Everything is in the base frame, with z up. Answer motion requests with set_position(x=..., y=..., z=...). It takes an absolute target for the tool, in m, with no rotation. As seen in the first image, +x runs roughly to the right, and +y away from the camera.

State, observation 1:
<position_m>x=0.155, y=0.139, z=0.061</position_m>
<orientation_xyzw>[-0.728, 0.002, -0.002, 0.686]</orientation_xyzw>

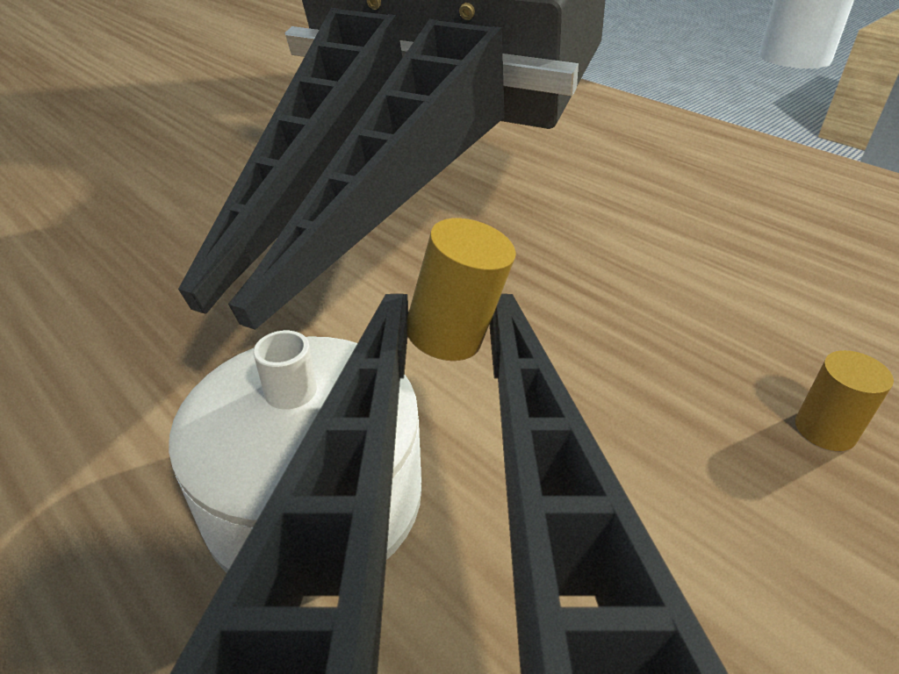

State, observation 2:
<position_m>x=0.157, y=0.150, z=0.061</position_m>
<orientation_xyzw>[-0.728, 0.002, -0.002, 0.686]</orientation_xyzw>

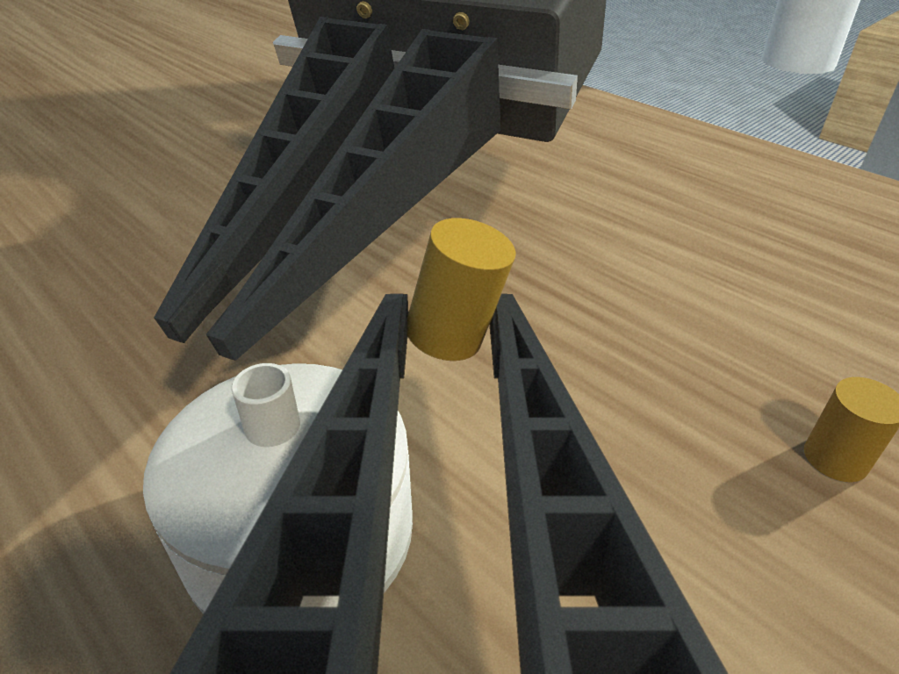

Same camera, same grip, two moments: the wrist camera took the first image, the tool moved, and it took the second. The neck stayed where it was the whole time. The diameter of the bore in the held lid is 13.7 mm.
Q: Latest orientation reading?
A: [-0.728, 0.002, -0.002, 0.686]

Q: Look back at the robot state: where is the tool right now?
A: x=0.157, y=0.150, z=0.061
